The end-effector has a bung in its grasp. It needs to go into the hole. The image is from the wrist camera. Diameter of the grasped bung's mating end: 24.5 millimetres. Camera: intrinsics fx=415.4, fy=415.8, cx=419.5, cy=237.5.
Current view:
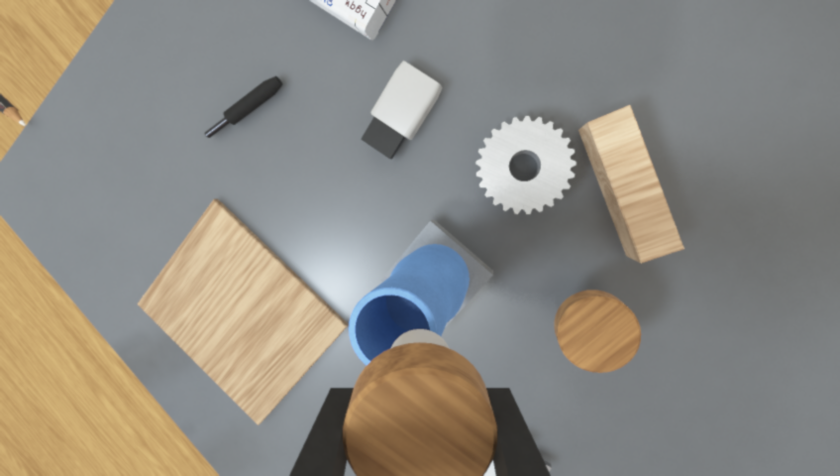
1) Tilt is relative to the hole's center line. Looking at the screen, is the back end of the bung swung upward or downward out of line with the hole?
downward

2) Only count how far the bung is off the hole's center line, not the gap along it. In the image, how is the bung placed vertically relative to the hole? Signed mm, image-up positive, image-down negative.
-6.0 mm

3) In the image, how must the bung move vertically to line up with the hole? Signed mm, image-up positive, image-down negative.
+6.0 mm

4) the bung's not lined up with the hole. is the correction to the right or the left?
to the left

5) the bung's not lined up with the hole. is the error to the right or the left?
to the right

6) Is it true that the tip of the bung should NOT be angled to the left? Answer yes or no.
yes

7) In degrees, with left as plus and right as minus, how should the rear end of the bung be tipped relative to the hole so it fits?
+11°

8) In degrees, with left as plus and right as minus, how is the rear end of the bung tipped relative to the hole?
-11°
